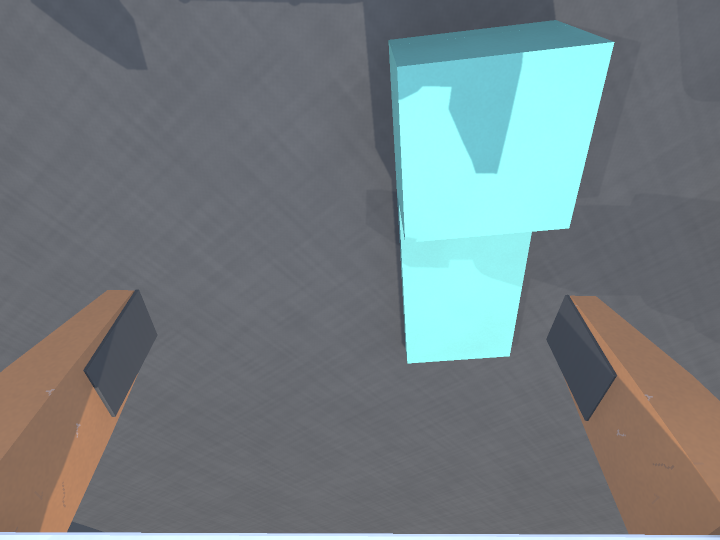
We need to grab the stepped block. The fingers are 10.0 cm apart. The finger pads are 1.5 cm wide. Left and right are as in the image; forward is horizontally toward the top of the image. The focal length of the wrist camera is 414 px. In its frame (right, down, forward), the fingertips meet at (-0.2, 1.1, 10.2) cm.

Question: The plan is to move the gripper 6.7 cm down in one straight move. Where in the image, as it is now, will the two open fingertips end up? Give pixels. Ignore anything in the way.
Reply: (220, 187) and (488, 192)

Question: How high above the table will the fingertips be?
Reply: 2.3 cm

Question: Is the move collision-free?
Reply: No.

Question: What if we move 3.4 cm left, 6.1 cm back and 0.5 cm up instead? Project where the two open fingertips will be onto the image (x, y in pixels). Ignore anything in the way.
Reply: (96, 460) and (403, 462)
